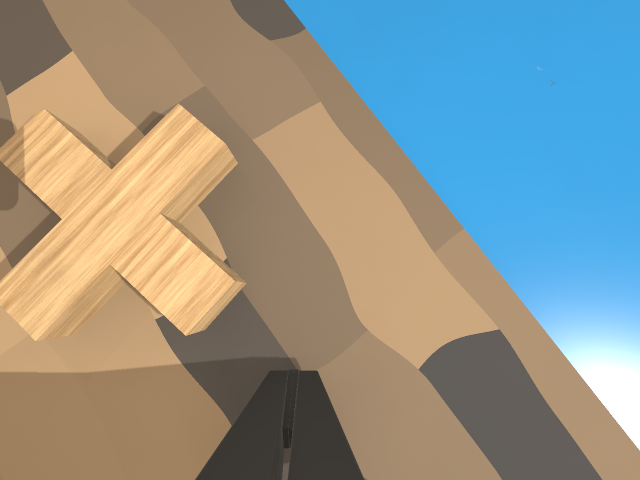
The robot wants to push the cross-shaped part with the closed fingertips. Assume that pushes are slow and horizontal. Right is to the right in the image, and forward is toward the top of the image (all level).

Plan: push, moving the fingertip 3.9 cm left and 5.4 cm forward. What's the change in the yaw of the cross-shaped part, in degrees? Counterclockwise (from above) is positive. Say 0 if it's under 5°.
11
